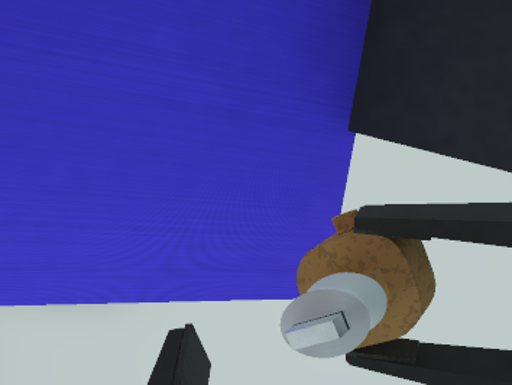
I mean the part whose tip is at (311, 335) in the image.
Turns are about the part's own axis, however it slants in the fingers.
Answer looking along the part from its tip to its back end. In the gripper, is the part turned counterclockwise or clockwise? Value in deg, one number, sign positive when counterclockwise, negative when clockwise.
27.0

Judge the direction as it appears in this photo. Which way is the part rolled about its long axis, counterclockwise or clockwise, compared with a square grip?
counterclockwise

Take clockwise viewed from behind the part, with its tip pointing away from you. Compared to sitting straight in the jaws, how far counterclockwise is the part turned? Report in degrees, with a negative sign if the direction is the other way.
-27.0
